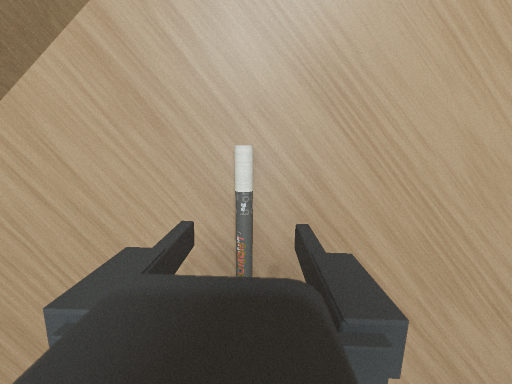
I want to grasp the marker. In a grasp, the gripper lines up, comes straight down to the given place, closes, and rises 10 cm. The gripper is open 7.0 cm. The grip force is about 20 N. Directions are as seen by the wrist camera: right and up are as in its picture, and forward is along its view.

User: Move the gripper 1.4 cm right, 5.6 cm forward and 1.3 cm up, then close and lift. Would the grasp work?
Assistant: Yes.
